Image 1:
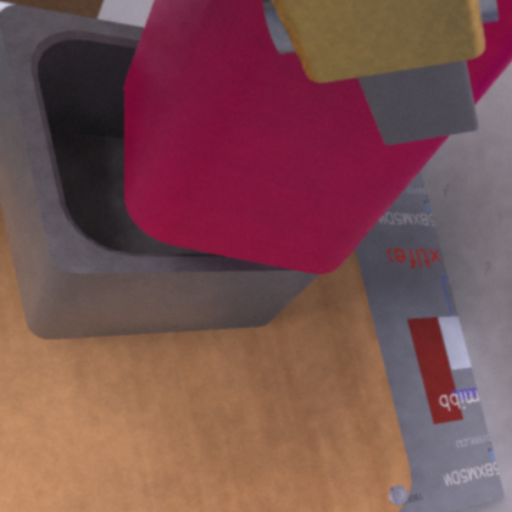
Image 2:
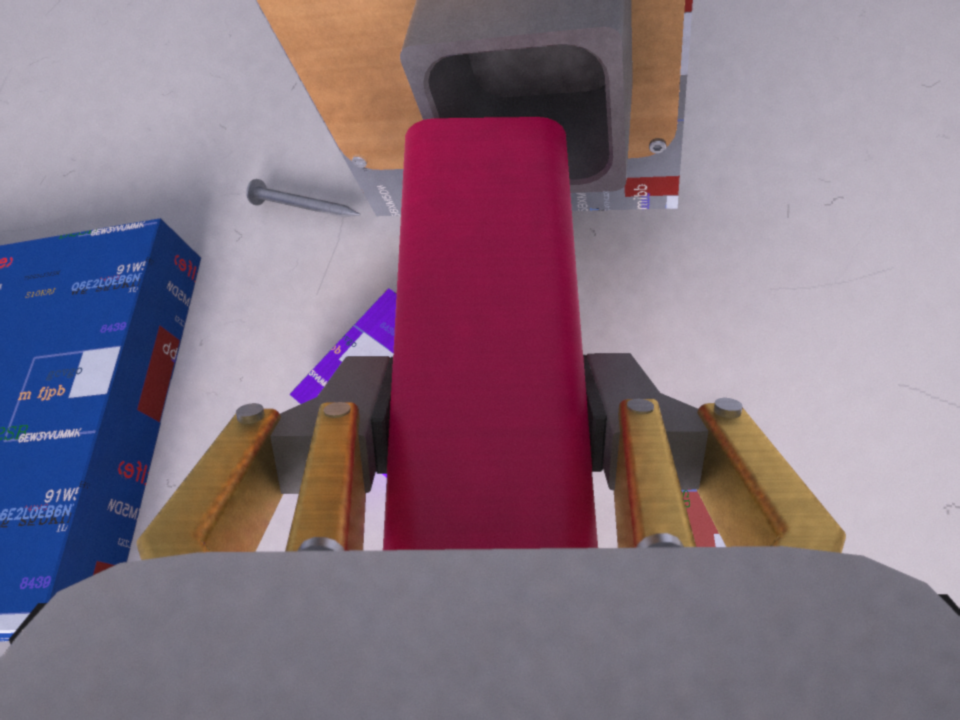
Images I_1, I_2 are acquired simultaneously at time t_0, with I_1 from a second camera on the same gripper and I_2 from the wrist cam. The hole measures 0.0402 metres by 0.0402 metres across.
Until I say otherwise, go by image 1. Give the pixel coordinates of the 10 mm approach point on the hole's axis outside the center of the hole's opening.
(196, 121)
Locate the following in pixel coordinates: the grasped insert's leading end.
(241, 173)
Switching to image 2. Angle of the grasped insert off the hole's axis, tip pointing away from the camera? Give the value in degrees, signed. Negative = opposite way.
-1.0
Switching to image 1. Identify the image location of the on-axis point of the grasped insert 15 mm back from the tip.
(271, 120)
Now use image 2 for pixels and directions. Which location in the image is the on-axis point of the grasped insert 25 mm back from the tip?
(486, 261)
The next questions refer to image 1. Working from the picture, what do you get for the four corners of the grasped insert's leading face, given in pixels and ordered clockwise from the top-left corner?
(123, 54), (330, 124), (348, 281), (124, 235)
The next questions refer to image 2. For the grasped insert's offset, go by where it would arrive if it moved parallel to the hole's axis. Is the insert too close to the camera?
No.
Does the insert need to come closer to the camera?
Yes.
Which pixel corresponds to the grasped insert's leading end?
(485, 174)
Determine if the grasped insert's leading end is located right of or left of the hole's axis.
Left
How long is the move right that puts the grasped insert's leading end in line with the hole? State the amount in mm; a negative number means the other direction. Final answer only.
6.6
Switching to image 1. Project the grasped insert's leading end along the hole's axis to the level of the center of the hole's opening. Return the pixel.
(226, 195)
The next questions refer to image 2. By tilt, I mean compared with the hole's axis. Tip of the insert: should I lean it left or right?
Right.
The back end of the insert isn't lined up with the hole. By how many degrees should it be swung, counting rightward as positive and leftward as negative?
-9.0°
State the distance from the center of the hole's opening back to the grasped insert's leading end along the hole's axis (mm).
9.2
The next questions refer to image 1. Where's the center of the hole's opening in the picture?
(182, 148)
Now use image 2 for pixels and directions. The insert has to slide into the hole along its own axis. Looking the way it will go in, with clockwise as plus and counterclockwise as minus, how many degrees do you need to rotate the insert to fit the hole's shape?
-12.1°
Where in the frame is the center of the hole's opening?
(522, 126)
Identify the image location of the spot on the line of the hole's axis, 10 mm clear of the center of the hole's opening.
(516, 157)
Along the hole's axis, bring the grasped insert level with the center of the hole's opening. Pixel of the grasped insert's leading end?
(491, 146)
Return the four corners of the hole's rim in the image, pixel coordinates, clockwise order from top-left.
(417, 61), (602, 44), (610, 181), (462, 186)
